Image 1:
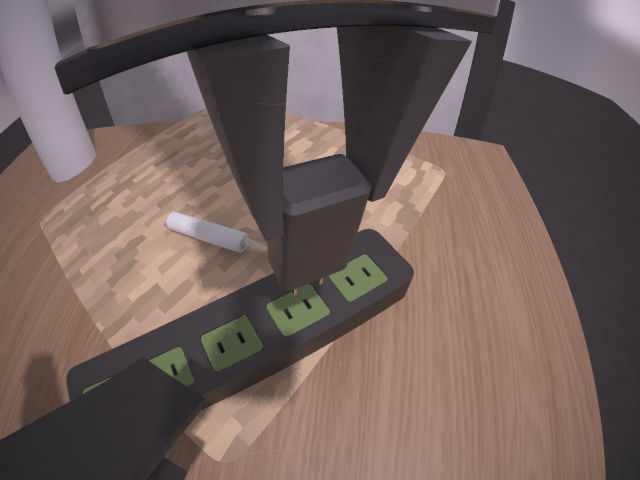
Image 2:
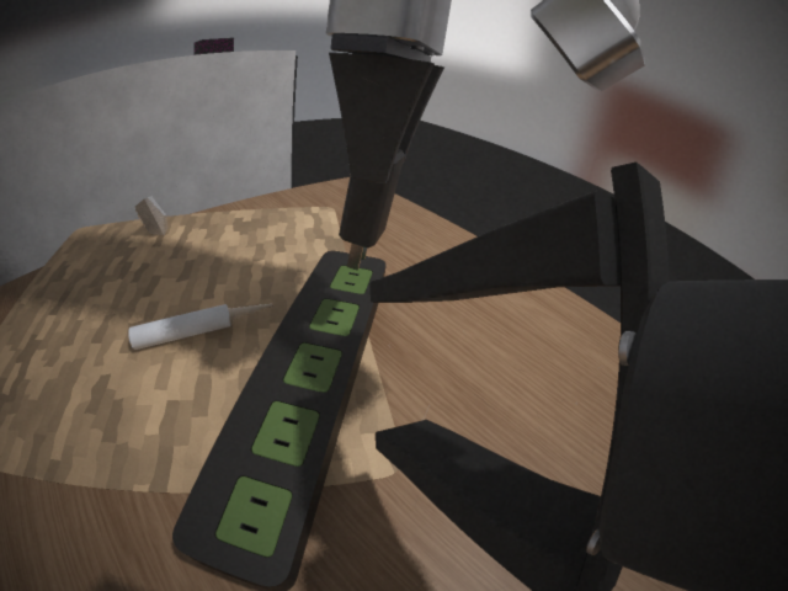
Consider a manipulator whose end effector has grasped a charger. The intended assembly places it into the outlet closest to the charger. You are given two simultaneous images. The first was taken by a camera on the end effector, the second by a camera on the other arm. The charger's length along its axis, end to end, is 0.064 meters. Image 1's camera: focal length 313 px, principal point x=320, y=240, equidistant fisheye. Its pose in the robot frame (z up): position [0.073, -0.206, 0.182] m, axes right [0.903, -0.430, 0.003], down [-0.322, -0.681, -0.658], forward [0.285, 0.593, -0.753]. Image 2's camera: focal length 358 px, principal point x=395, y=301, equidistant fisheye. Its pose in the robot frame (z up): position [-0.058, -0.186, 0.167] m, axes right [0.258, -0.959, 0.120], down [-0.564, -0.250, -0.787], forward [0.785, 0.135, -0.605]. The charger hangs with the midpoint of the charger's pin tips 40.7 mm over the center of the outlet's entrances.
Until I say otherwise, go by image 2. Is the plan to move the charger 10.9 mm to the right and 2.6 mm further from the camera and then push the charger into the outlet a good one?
No. That move goes the wrong way. Tilt the charger's tail end 7° to the left, pivoting on its tip. Turn it 4° anticlockwise, as seen from its tail end. Move the charger 10.9 mm to the left and 2.6 mm further from the camera. Then slide it straight in.
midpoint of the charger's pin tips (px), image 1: x=304, y=284
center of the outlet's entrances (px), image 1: x=297, y=308
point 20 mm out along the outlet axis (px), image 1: x=295, y=290
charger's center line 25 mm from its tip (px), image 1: x=309, y=253
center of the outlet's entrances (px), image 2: x=335, y=316
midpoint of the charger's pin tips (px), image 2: x=356, y=263
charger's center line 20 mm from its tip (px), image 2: x=363, y=230
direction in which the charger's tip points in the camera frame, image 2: [-0.24, 0.79, 0.57]
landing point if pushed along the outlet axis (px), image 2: x=352, y=319
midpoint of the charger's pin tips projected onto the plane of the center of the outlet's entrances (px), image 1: x=307, y=323
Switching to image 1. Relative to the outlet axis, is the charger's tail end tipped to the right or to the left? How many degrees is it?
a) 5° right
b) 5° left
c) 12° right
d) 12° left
a
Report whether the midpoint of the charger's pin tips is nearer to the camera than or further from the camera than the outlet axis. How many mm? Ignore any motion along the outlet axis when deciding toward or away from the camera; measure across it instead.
nearer, 10.1 mm
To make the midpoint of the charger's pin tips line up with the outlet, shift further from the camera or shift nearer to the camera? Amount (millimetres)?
further, 10.1 mm
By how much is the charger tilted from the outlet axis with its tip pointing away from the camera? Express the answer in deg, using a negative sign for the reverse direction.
5
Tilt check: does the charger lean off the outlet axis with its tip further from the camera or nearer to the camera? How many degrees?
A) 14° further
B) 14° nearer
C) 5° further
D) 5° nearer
C
